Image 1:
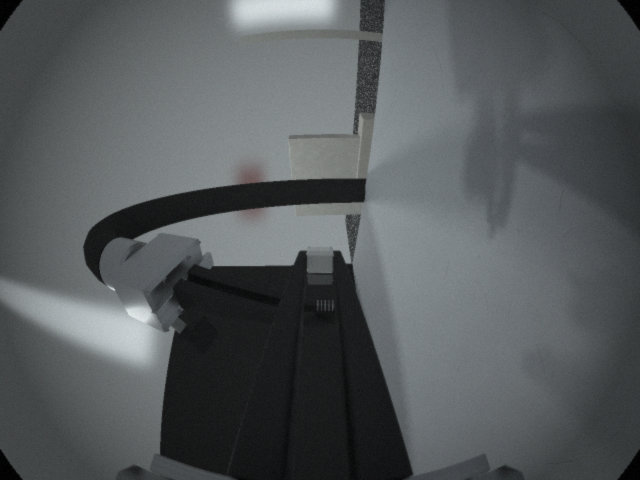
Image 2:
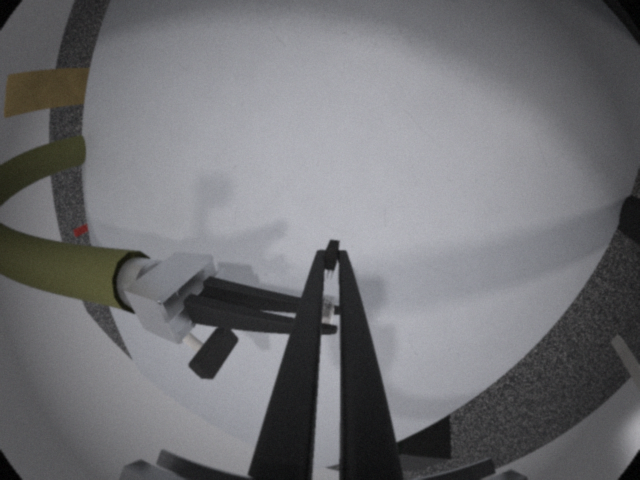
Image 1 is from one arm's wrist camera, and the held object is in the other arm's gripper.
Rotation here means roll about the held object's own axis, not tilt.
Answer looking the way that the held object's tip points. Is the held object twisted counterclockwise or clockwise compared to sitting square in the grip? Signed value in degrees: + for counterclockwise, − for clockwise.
-10
